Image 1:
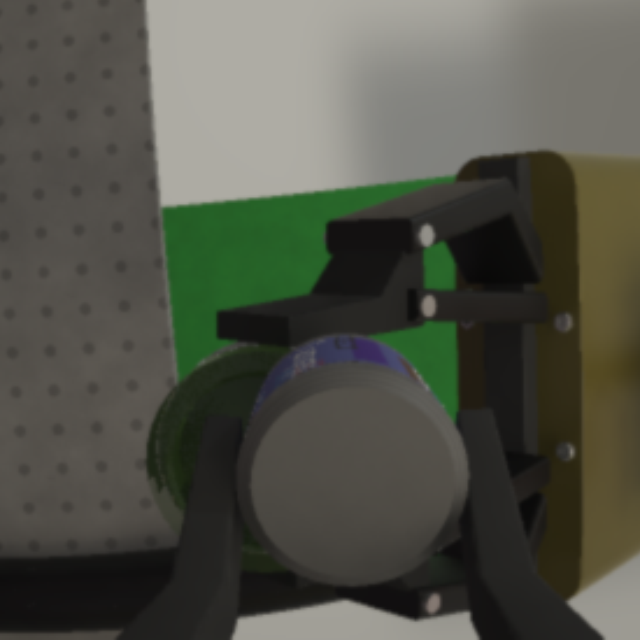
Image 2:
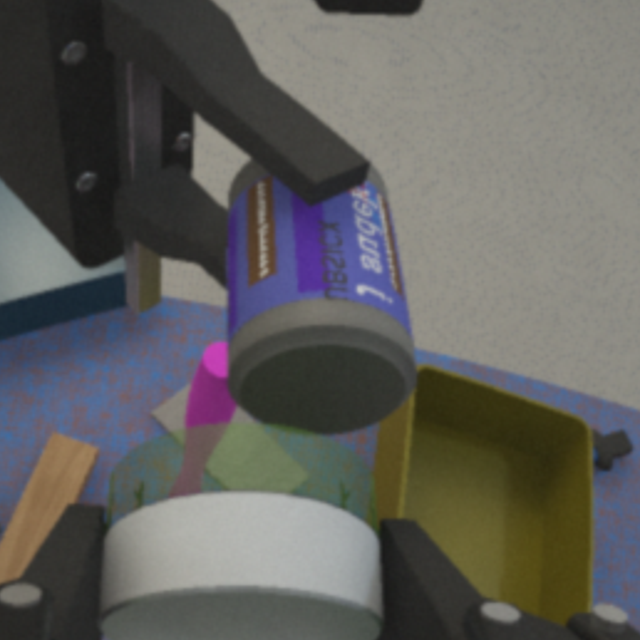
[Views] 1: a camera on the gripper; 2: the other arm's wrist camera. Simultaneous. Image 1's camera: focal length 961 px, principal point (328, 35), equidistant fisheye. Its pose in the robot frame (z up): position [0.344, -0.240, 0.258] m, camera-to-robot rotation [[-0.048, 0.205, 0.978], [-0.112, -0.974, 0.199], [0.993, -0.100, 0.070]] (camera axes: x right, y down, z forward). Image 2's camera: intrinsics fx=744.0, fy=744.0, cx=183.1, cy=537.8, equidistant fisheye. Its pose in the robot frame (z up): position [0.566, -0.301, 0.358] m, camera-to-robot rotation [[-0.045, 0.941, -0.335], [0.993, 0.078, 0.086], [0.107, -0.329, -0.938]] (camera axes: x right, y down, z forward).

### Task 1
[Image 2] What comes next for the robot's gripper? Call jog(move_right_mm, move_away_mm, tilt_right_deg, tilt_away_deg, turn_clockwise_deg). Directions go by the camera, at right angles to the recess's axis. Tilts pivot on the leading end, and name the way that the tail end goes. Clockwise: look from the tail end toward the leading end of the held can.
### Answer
jog(-13.1, 13.0, 0, 1, 0)
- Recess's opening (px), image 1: (261, 465)
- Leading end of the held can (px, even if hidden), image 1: (342, 416)
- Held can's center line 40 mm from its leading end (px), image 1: (351, 474)
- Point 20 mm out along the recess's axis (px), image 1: (252, 494)
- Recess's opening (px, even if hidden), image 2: (241, 492)
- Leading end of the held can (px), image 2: (323, 394)
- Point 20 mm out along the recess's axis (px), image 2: (242, 390)
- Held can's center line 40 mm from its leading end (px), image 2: (308, 212)
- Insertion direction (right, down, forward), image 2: [-0.04, 0.92, -0.39]
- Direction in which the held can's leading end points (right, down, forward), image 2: [-0.04, 0.93, -0.37]
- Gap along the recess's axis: 9.9 mm
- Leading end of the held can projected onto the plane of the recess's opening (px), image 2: (326, 450)
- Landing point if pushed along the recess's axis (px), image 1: (342, 405)
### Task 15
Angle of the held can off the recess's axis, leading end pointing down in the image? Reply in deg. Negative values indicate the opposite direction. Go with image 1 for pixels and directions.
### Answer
0.1
